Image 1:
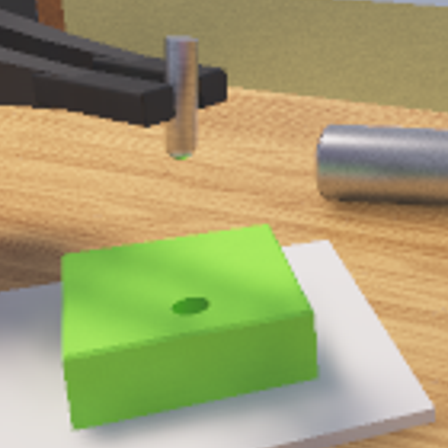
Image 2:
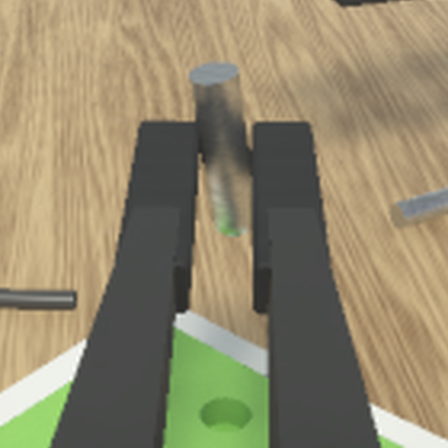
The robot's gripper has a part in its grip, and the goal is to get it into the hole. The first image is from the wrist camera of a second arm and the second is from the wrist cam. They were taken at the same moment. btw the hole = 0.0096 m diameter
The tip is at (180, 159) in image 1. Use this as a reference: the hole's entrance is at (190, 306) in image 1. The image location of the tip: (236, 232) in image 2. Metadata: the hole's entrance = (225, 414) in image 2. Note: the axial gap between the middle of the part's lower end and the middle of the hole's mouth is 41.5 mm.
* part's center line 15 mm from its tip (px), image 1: (181, 99)
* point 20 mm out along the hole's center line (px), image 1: (184, 236)
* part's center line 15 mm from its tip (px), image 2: (225, 156)
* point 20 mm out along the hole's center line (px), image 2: (228, 336)
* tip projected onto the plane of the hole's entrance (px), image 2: (229, 407)
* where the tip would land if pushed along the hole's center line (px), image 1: (194, 308)
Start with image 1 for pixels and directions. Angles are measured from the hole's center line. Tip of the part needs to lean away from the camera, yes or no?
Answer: Yes
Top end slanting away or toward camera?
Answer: away
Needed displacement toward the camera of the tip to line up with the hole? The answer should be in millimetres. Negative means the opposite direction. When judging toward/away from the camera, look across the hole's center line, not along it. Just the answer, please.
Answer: -1.9
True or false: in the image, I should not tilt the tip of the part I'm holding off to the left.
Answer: True
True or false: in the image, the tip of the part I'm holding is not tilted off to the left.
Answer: False
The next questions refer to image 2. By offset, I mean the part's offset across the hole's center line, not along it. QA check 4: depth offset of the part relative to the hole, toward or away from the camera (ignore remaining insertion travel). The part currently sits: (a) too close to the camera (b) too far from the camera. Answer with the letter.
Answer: b
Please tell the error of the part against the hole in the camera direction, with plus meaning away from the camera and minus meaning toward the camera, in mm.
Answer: +1.9 mm
